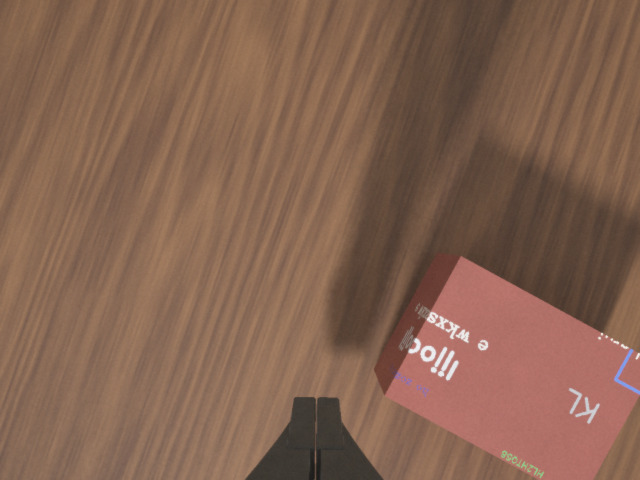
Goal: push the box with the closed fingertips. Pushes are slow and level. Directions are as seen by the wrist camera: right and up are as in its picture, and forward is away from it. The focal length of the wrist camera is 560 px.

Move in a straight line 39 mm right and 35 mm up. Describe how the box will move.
It slides, and turns clockwise by about 35° (seen from above).

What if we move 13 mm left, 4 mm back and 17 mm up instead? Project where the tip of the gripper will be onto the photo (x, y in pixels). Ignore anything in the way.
[269, 373]
